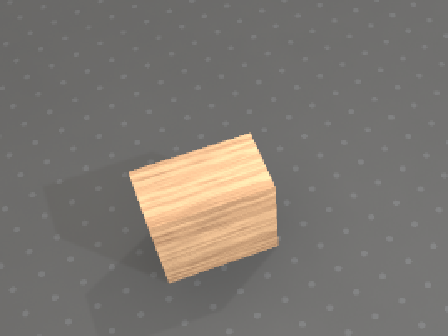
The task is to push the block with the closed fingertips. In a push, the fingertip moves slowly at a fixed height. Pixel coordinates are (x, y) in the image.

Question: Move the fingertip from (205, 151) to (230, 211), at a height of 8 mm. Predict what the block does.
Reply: It slides, and turns clockwise by about 40° (seen from above).
